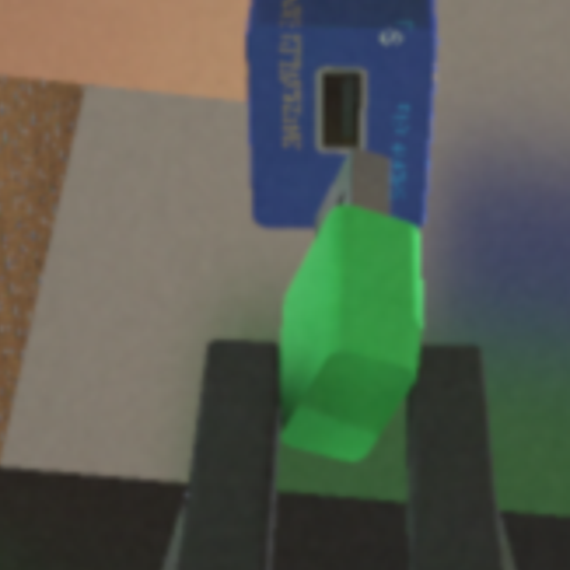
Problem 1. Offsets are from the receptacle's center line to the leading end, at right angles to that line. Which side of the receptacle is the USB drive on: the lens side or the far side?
the lens side
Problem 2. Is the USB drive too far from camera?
No
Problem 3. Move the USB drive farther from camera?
Yes
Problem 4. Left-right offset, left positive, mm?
-1.5 mm
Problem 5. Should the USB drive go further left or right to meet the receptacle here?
left
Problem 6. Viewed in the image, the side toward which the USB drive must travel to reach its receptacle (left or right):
Left
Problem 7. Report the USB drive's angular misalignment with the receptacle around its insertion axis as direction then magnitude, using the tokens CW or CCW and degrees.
CW 21
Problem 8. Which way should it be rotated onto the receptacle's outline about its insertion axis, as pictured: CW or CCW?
CCW
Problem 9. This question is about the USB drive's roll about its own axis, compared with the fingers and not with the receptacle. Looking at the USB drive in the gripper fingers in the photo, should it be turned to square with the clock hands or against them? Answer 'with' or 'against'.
against
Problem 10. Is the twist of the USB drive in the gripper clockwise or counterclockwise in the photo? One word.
clockwise
